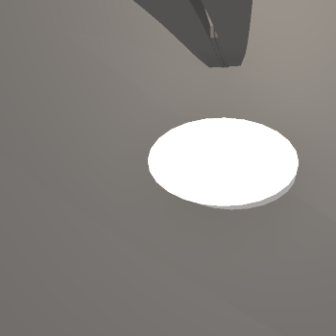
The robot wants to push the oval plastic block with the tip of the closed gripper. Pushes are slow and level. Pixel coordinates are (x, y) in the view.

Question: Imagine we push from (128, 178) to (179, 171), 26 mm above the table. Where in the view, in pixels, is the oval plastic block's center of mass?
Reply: (227, 166)

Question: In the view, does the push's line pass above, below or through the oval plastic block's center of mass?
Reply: Through it

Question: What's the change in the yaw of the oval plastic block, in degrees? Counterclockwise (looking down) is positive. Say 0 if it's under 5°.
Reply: 0
